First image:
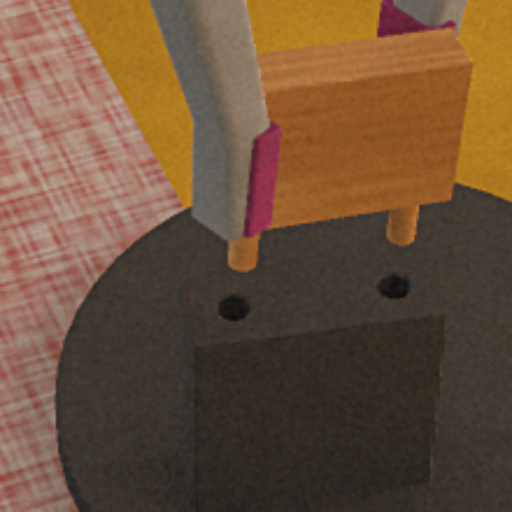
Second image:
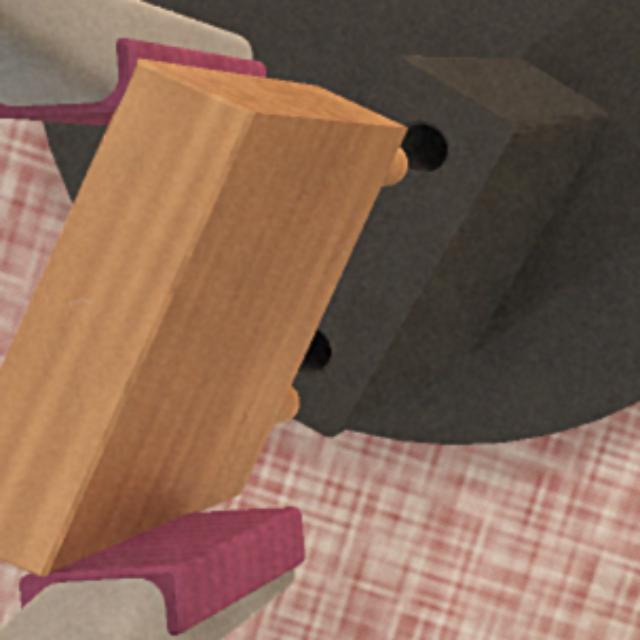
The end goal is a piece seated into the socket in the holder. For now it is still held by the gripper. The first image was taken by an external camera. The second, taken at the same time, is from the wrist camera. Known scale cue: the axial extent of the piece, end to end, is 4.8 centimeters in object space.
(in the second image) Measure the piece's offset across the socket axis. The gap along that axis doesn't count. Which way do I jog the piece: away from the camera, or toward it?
away

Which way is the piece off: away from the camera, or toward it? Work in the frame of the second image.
toward

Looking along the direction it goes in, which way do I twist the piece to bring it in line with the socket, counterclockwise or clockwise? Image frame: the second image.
Twist it 7° clockwise.

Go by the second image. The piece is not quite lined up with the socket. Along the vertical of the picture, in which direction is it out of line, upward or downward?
Downward

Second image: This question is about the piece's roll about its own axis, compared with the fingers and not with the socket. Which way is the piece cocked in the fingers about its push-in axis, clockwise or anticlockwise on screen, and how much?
clockwise, 28°

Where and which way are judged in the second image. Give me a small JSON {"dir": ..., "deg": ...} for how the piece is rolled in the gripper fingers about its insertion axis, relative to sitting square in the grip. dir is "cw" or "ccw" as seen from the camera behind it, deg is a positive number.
{"dir": "cw", "deg": 28}

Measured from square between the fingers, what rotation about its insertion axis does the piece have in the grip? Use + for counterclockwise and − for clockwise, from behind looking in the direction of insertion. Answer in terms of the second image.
-28°

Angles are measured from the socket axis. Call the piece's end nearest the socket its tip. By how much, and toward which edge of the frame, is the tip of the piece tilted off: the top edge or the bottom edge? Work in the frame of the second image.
5° toward the bottom edge

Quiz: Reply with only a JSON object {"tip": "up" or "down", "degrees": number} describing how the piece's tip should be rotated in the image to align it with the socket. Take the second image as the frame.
{"tip": "up", "degrees": 5}

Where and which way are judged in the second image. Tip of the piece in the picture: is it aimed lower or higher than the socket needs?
lower
